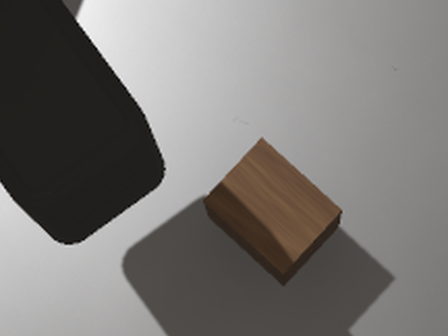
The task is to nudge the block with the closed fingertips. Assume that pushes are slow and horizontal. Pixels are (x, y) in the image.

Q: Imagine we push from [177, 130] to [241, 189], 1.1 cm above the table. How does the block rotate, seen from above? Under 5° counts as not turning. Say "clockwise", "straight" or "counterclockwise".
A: straight
